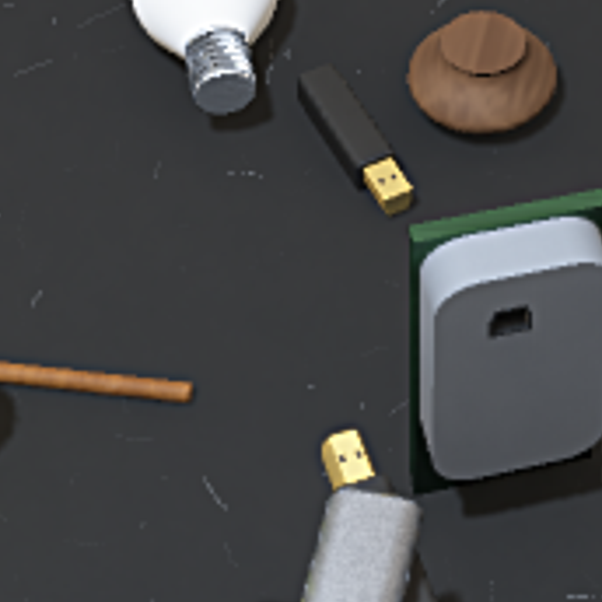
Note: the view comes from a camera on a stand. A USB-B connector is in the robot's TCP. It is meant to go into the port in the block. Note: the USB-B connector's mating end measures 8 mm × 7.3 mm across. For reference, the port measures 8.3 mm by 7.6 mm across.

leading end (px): (340, 441)
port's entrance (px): (510, 321)
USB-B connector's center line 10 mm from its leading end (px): (356, 482)
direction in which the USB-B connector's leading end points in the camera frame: [-0.40, -0.76, 0.51]
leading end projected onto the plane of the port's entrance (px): (314, 341)
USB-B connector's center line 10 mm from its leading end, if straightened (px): (350, 480)

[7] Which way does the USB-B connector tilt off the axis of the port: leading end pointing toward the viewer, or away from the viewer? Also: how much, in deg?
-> Can't tell exactly from this view: probably between 34° toward and 6° toward. A closer look or another angle would help.

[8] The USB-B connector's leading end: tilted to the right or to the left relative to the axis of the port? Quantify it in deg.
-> left, 5°

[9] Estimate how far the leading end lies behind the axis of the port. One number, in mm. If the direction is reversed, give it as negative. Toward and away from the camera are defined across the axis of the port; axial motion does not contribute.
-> -14.0

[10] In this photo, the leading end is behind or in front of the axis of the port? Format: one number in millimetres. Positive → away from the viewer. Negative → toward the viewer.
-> -14.0

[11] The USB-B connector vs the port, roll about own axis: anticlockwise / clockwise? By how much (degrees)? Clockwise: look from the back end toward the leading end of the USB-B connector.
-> Can't tell exactly from this view: probably between 36° clockwise and 3° anticlockwise. A closer look or another angle would help.
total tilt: 11°
